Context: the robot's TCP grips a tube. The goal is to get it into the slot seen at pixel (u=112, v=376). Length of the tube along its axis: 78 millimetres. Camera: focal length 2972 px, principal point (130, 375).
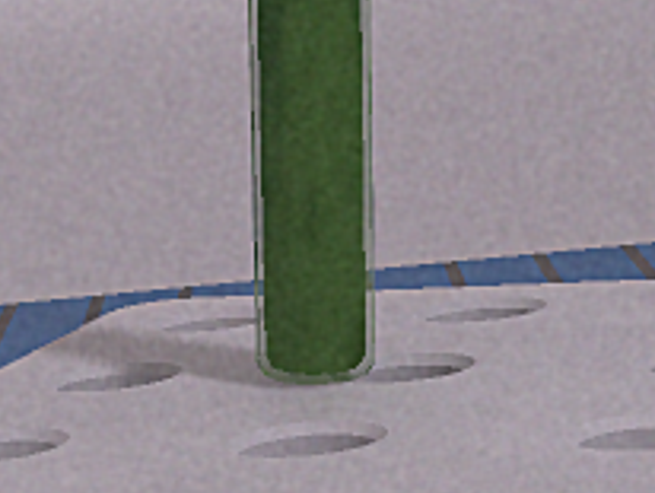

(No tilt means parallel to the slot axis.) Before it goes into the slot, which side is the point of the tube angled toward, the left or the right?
It's angled toward the left.
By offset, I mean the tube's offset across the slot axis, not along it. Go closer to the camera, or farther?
Farther.
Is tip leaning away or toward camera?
away
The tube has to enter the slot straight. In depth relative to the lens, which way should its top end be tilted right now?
Away from the lens
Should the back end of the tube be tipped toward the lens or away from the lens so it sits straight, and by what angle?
Away from the lens, 5°
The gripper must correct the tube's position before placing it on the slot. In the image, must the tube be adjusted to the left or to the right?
To the left
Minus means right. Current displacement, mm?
-20.5 mm
